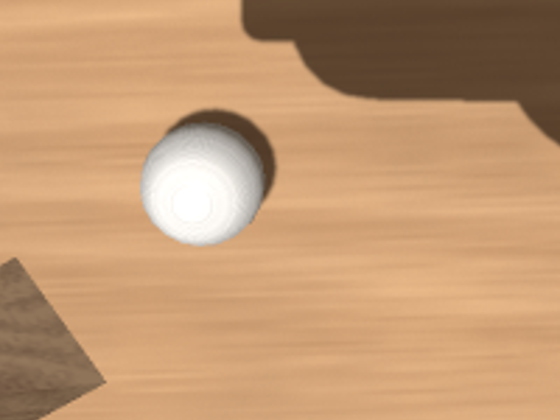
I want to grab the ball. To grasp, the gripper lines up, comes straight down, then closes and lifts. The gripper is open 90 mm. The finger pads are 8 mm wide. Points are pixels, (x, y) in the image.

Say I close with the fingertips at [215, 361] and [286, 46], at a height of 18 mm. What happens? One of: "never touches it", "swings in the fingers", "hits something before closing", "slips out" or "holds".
slips out
